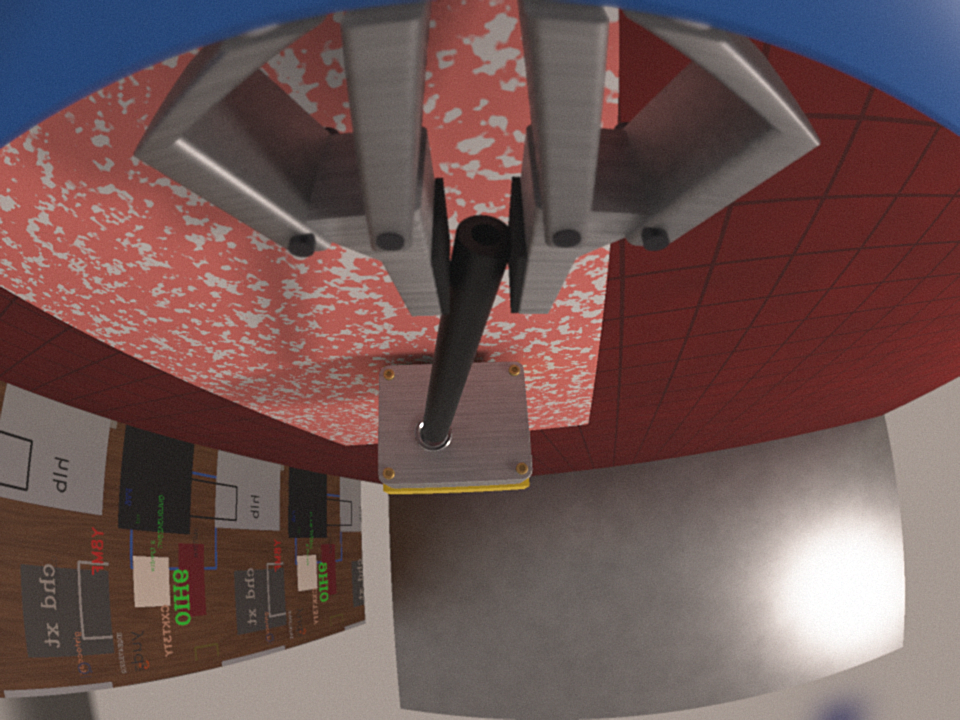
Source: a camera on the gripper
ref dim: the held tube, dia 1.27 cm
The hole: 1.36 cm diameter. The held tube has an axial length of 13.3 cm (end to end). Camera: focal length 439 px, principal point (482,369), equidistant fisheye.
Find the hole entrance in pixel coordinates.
(433,432)

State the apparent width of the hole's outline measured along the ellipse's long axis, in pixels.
27 px

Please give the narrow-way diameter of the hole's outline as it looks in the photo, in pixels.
26 px

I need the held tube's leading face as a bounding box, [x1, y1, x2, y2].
[422, 417, 448, 442]

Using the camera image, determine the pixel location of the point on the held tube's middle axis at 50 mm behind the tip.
(445,389)

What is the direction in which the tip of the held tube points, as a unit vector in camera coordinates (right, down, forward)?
[-0.17, 0.43, 0.89]

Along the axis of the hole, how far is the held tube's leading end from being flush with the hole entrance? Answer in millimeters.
Unclear from nearly end-on: roughly 7 to 30 mm. A look from the side would help.

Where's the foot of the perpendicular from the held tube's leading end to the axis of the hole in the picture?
(431,427)

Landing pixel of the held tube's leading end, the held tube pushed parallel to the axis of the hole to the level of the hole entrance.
(436,435)

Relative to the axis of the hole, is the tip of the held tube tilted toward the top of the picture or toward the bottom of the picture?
Down

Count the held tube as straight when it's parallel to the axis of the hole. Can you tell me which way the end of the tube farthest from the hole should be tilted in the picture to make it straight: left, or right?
Left

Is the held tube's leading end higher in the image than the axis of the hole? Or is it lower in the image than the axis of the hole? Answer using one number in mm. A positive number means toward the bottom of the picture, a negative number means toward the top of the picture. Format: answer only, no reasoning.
1.2

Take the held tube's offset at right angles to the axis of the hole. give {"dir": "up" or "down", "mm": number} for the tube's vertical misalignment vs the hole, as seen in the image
{"dir": "down", "mm": 1.2}

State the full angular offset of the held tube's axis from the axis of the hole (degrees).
9 deg
